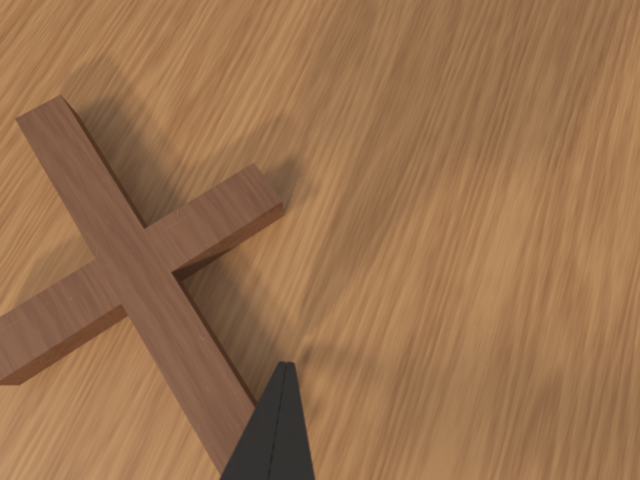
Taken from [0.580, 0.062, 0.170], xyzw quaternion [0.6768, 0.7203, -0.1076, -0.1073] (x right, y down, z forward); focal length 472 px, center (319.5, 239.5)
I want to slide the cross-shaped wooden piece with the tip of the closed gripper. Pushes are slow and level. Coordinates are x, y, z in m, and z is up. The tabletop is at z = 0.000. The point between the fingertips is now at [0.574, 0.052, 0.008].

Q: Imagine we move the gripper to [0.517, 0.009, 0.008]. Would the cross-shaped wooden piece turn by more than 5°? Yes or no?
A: Yes

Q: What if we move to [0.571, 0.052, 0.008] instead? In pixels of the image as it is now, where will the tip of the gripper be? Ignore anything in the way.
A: [287, 359]

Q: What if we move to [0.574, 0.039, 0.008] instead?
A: [246, 364]
